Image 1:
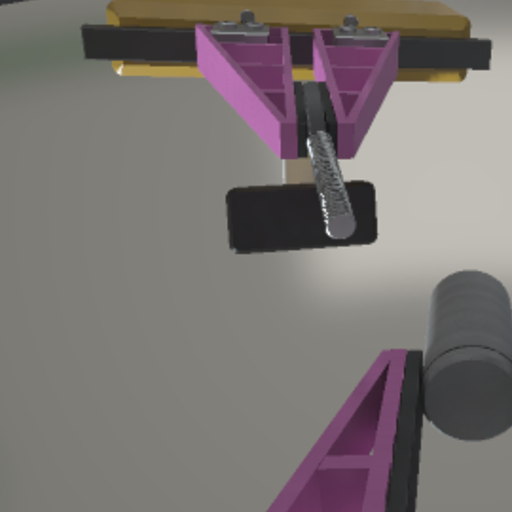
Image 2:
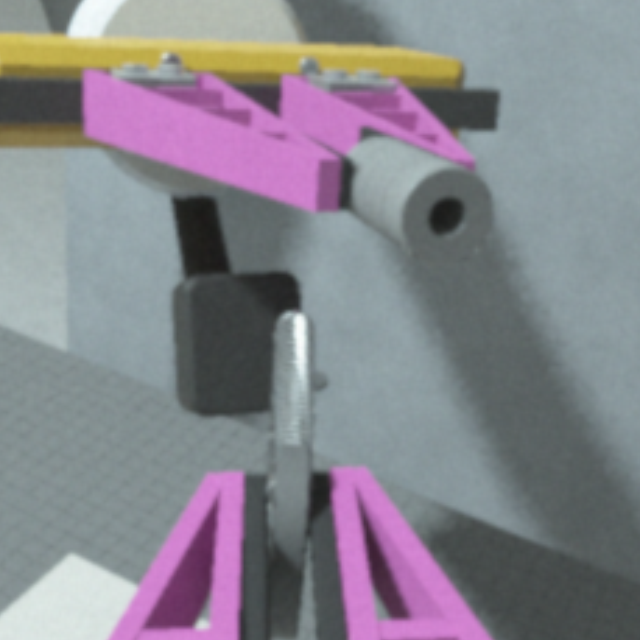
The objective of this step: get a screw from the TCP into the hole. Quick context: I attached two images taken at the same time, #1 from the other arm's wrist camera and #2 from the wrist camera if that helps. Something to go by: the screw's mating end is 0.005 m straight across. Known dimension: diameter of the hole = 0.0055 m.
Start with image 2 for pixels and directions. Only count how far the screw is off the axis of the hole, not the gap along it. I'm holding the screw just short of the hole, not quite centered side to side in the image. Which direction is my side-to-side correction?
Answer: Rightward.
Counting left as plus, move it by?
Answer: -21.3 mm
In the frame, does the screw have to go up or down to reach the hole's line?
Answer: It has to go up in the frame.
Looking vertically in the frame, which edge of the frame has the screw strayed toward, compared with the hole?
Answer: The bottom edge
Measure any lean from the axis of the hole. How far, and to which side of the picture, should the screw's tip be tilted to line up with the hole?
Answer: 16° to the left
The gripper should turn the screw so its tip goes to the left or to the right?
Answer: So the tip goes to the left.
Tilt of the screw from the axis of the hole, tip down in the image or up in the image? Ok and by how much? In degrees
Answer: Up, 12 degrees
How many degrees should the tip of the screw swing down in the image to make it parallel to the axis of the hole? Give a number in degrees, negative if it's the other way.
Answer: +12
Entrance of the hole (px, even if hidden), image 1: [469, 306]
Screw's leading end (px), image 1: [341, 227]
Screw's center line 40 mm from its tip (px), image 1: [315, 126]
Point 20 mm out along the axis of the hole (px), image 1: [468, 258]
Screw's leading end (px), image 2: [295, 327]
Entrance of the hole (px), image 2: [447, 217]
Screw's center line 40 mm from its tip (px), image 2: [287, 548]
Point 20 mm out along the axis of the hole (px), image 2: [519, 255]
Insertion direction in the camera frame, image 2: [-0.25, -0.27, 0.93]
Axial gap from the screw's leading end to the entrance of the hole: 2.4 mm
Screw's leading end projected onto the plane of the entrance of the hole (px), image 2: [290, 321]
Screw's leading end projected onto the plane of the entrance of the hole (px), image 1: [339, 232]
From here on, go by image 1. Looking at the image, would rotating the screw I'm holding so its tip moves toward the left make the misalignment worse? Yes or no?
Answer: No
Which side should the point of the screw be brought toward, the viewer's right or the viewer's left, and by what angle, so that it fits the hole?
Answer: The viewer's left, 18°
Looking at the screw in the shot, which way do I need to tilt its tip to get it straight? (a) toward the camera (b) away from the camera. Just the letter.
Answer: a
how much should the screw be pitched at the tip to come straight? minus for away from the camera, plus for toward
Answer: +9°
